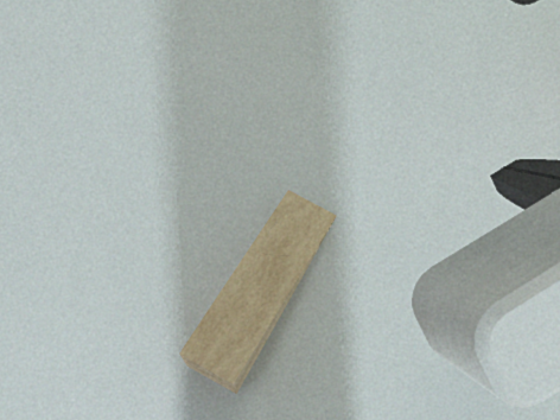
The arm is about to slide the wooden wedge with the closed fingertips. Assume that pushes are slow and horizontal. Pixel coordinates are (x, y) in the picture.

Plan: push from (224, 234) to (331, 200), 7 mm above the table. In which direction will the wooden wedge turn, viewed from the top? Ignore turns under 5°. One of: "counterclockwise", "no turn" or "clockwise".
clockwise
